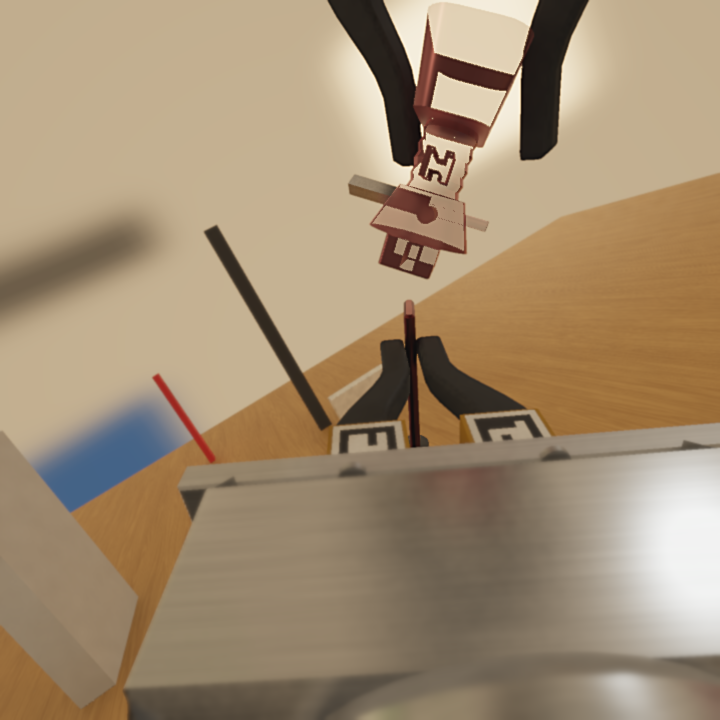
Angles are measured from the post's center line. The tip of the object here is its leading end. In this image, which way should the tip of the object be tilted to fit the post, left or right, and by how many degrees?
Right, 21 degrees
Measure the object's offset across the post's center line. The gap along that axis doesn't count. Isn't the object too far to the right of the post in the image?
Yes
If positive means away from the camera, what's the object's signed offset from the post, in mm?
-2 mm
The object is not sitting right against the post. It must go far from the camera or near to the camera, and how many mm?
Far from the camera, by 2 mm.
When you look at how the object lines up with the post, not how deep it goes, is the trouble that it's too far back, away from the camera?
No
